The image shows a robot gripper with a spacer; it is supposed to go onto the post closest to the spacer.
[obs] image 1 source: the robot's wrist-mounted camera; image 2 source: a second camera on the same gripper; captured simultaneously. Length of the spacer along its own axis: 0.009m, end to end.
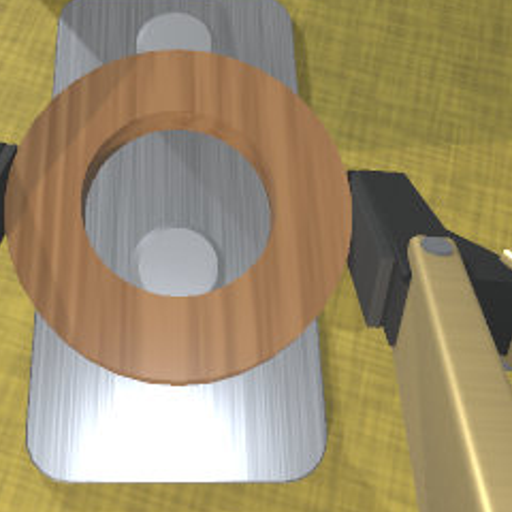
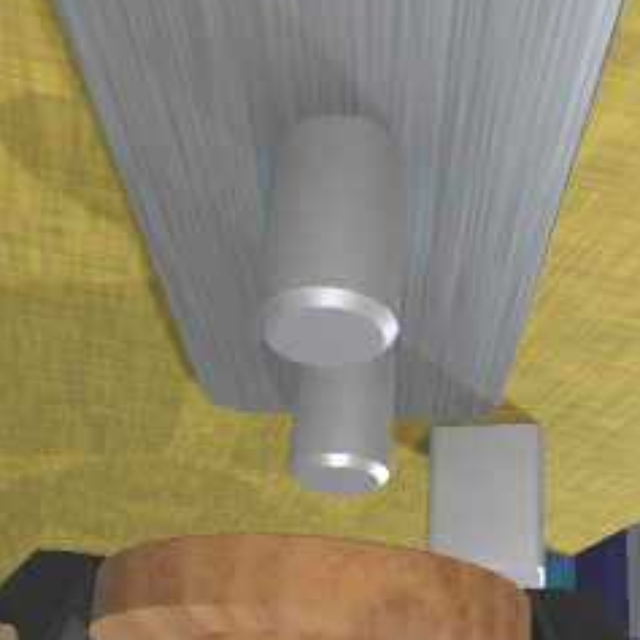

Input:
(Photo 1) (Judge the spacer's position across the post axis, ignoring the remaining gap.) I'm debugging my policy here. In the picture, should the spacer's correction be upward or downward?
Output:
Upward

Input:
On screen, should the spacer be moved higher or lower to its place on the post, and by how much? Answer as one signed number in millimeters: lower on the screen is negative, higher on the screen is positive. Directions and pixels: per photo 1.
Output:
+1 mm

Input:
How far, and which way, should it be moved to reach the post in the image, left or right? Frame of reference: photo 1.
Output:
1 mm right

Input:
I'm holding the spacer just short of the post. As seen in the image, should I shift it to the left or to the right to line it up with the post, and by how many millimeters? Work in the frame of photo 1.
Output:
To the right, 1 mm
